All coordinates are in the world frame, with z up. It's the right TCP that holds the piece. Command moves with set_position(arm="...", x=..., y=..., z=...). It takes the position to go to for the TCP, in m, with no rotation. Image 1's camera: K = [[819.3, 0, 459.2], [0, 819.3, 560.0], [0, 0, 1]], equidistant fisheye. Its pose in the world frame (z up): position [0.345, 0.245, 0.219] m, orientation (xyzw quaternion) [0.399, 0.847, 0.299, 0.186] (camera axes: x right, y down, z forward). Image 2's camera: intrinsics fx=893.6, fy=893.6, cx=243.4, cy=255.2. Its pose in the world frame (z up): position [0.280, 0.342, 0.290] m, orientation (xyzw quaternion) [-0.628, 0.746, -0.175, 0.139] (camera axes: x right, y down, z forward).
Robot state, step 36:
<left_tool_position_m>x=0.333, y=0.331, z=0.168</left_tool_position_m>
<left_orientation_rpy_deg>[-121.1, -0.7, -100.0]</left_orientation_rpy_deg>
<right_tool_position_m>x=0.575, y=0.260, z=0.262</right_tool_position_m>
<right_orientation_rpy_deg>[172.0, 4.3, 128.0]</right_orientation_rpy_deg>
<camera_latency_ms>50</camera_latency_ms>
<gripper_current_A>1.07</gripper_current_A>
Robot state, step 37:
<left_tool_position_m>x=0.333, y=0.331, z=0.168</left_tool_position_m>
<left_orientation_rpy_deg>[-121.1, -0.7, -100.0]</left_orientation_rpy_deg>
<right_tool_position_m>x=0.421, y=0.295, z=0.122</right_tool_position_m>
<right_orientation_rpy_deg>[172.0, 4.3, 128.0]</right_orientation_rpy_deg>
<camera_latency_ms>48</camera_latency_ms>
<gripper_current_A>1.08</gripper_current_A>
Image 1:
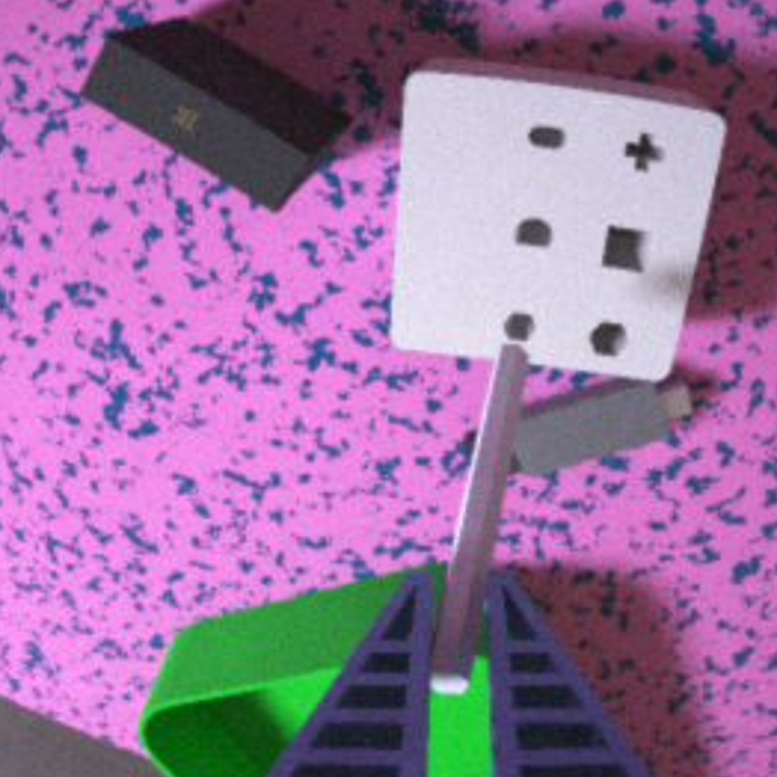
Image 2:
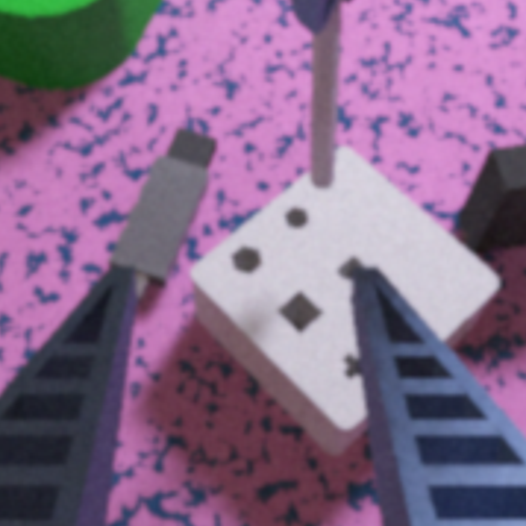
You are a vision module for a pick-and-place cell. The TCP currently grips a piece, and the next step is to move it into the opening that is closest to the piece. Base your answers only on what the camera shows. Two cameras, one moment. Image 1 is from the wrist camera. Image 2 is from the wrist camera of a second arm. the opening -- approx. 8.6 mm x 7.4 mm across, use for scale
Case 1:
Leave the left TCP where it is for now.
set_position(arm="left", x=0.333, y=0.331, z=0.168)
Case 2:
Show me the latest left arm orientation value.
[-121.1, -0.7, -100.0]
